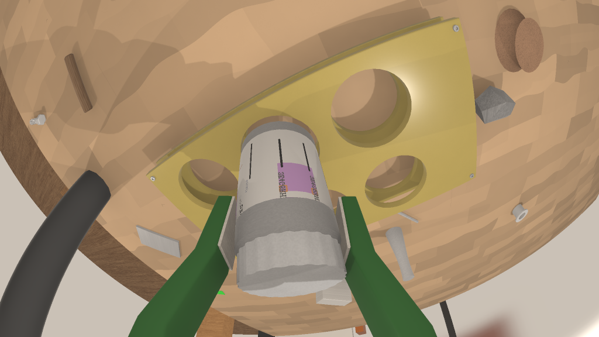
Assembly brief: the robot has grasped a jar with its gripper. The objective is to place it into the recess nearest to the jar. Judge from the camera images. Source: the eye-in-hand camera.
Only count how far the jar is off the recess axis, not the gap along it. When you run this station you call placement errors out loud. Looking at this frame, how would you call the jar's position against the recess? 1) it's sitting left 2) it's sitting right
1
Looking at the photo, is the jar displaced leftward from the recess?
Yes
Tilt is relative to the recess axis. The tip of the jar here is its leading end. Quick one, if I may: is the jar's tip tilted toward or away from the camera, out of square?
Toward
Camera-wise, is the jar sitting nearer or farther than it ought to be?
nearer
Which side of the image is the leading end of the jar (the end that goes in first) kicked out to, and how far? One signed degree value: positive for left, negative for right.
9°
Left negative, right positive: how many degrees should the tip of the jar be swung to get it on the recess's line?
9°
